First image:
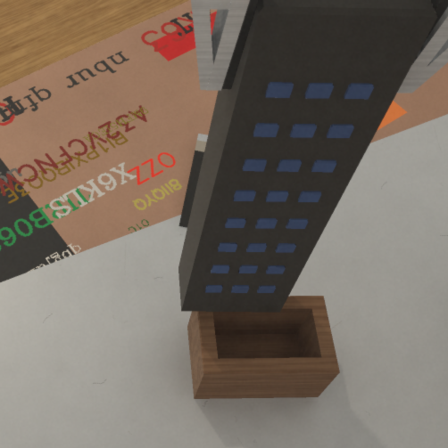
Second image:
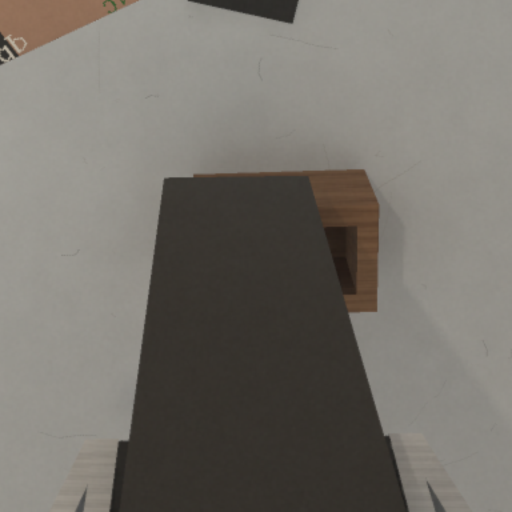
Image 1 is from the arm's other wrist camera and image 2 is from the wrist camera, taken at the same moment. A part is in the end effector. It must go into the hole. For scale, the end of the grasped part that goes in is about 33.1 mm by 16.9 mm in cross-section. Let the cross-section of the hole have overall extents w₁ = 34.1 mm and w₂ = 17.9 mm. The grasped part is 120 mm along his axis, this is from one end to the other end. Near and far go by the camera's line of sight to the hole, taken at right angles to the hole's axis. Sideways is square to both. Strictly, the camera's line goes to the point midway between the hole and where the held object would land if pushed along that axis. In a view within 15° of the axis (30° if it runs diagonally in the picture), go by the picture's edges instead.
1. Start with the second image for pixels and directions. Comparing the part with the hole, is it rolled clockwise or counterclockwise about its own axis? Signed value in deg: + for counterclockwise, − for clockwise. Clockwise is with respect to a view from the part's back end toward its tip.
-1
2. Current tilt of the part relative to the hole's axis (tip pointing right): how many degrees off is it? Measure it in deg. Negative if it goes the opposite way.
-1
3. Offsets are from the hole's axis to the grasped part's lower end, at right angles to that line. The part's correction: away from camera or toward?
Away from the camera.
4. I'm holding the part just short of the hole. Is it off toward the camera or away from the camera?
It's off toward the camera.
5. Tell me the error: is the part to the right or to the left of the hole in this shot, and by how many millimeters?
To the left, 10.3 millimeters
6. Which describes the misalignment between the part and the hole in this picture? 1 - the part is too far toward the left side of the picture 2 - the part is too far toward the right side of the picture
1
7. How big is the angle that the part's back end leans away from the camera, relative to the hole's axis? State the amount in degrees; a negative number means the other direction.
-1
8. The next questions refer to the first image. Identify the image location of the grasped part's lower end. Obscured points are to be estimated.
(227, 291)
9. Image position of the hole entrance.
(266, 333)
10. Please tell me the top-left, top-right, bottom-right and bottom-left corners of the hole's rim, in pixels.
(212, 309), (311, 308), (321, 357), (218, 358)
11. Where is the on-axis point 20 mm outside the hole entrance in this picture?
(280, 306)
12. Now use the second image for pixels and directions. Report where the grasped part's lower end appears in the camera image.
(236, 209)
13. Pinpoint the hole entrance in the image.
(285, 262)
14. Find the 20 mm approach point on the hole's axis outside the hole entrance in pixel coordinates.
(291, 301)
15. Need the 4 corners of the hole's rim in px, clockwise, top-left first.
(213, 230), (357, 226), (356, 294), (215, 298)
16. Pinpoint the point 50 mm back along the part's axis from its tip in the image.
(243, 307)
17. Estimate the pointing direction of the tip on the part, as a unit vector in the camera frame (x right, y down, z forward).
[-0.02, -0.28, 0.96]
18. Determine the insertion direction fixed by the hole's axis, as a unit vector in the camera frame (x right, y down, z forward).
[-0.01, -0.30, 0.95]
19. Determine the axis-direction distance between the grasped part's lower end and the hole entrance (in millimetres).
2.1 mm
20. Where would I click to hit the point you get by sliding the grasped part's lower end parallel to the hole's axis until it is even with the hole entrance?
(236, 206)
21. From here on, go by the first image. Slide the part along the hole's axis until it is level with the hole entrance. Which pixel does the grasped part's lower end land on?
(226, 293)
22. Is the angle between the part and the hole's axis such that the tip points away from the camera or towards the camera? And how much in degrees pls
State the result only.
Towards, 1 degree
